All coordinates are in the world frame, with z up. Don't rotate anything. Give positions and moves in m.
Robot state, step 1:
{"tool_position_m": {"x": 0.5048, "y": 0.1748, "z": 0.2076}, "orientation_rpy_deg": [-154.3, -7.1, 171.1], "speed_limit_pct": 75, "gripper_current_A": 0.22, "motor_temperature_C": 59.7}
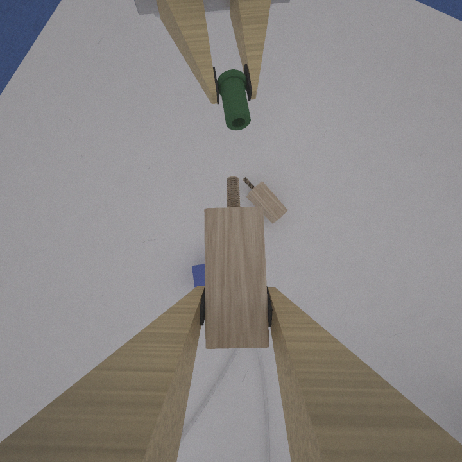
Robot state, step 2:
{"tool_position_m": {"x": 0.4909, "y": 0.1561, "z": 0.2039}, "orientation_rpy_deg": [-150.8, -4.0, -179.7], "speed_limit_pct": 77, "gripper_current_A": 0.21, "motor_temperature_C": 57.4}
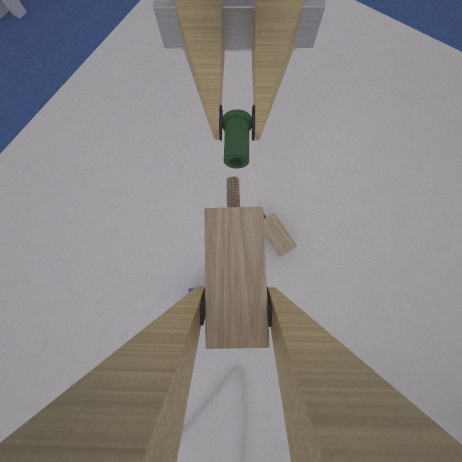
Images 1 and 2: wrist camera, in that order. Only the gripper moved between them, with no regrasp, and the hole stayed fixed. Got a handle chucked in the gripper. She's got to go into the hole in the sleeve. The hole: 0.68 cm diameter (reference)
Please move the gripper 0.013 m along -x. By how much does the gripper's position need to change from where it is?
{"x": -0.0130, "y": 0.0000, "z": 0.0000}

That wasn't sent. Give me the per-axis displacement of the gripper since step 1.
{"x": -0.0139, "y": -0.0187, "z": -0.0037}

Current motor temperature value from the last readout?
57.4 C
